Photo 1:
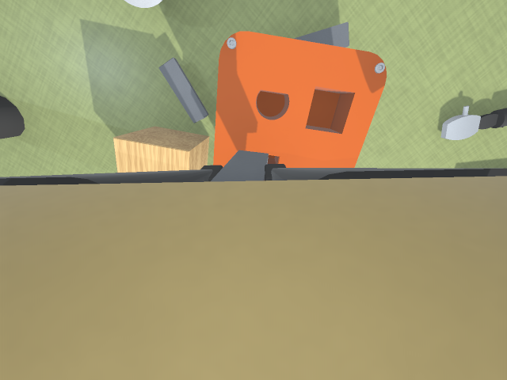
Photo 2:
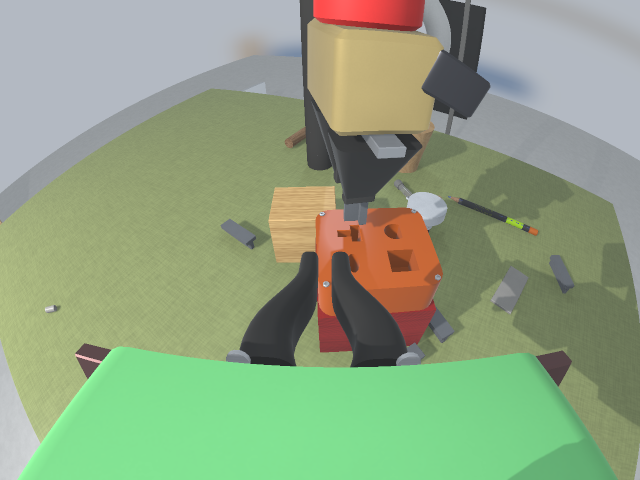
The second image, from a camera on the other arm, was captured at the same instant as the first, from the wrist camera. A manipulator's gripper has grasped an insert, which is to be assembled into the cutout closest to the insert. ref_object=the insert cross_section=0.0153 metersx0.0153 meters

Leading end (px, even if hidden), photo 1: (252, 166)
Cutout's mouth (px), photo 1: (261, 168)
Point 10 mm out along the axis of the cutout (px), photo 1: (261, 174)
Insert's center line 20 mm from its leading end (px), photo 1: (247, 178)
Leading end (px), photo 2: (353, 219)
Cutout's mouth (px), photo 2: (349, 233)
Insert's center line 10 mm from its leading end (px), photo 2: (354, 208)
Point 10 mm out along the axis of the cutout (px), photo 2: (349, 223)
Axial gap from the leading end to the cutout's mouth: 8.8 mm
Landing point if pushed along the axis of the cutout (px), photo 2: (353, 227)
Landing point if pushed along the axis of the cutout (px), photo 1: (253, 161)
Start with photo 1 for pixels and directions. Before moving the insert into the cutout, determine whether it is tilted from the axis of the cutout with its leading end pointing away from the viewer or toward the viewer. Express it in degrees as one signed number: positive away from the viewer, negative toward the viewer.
2
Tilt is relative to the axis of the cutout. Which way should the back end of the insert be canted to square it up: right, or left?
It should be canted right.
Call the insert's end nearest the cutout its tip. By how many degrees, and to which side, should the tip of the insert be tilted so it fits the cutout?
5° to the left
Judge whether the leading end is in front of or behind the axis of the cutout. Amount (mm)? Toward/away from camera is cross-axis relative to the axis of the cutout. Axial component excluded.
In front, 4.3 mm
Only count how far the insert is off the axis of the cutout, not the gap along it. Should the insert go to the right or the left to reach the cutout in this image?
The right
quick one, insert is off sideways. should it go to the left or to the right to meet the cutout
to the right
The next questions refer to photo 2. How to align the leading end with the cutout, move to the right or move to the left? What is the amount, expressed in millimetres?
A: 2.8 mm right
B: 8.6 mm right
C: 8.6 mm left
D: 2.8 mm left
D
